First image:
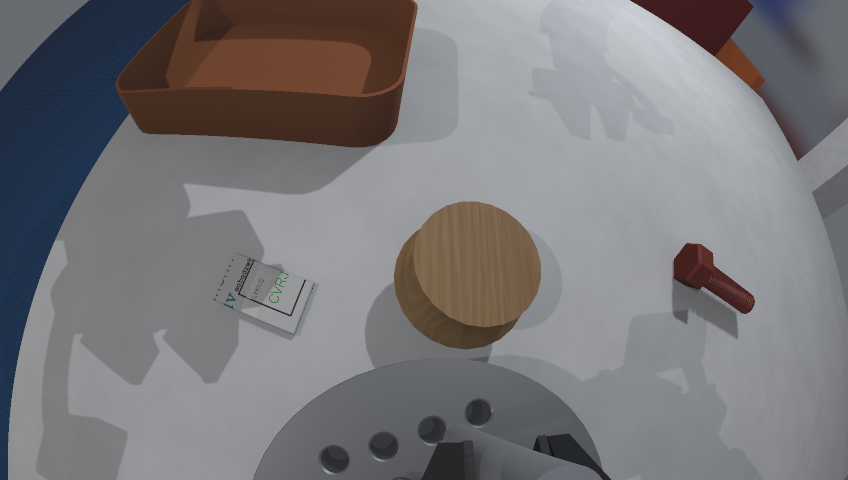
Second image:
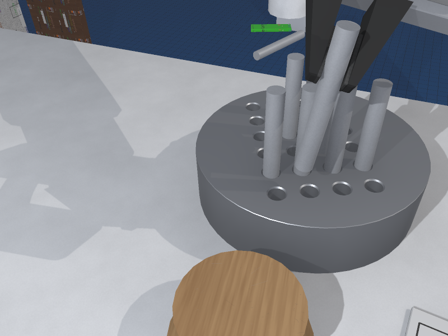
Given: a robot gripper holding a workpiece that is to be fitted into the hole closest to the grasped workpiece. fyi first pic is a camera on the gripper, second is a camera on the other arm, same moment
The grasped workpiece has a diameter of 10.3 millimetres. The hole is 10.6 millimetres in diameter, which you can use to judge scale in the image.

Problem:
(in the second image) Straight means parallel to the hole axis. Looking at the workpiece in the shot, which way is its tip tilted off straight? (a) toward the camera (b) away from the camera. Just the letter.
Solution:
b
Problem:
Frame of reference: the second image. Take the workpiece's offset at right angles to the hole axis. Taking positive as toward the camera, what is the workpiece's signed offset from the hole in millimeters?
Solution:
-0.7 mm
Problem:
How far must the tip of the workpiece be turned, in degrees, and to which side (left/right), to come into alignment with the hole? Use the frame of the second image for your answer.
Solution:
7.8 degrees, right
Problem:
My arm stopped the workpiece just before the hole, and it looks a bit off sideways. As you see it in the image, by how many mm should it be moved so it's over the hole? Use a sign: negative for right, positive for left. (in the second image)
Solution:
-5.2 mm
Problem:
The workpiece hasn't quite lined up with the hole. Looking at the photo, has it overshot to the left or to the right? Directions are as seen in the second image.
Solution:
It has overshot to the left.
